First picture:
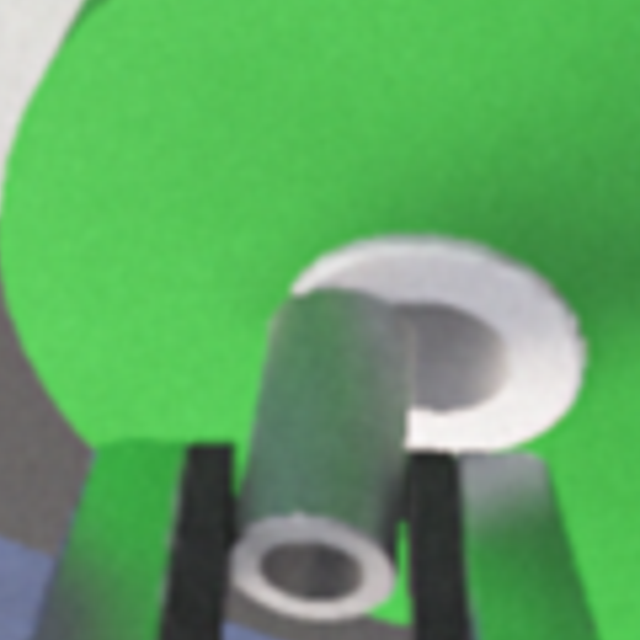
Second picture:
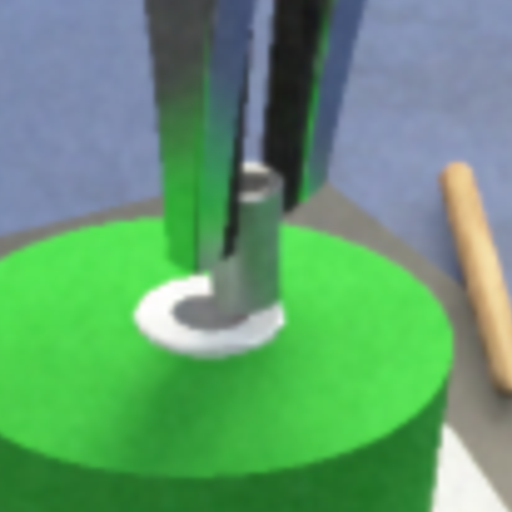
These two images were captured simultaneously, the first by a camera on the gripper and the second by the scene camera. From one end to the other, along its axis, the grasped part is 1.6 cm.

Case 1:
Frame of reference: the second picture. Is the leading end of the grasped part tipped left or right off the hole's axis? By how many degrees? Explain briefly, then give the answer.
Leading end at (245, 296)
10 mm back along its center line: (245, 223)
If it were straight, that would be at (249, 221)
The difference has a component of 4.1 px left
At about 8.35 px/mm, that's 4.1 / 8.35 = 0.5 mm
Its tail end leans asin(0.5 / 10) = 3° that way, so its leading end points right
Final answer: 3° right

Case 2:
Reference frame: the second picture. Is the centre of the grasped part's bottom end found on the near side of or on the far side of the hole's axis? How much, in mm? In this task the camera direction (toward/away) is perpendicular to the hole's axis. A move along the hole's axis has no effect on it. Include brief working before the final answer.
The second picture: leading end at (245, 296), hole at (209, 311)
The first picture: leading end at (342, 338), hole at (429, 359)
Let g be the gap along the axis, d the offset away from the second picture's camera, and s the offset to the right in the second picture
s ≈ 4.3 mm
In the second picture it looks 1.9 mm out along the axis: 0.87 g + 0.48 d = 1.9
In the first picture it looks -5.2 mm across the axis (right is positive): -0.74 d - 0.67 s = -5.2
Solving: g = 0.5 mm, d = 3.1 mm
Final answer: 3.1 mm to the far side

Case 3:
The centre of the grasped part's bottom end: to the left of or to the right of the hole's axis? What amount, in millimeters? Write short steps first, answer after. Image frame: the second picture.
Leading end at (245, 296), hole at (209, 311)
Gap along the axis ≈ 0.4 mm
Pushed straight in, it lands at (245, 299)
Its miss has a component of 34.9 px right
Scale that way ≈ 8.17 px/mm
Offset = 34.9 / 8.17 = 4.3 mm
Final answer: 4.3 mm right
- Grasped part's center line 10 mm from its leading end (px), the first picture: (323, 480)
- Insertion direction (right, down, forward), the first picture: [0.17, -0.60, 0.78]
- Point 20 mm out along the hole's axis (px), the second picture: (216, 159)
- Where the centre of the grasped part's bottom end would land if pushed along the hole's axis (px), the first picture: (343, 332)

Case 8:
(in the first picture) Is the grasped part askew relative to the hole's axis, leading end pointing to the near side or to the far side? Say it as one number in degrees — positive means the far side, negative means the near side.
0

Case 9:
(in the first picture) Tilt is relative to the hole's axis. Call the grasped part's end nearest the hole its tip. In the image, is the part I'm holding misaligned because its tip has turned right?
No
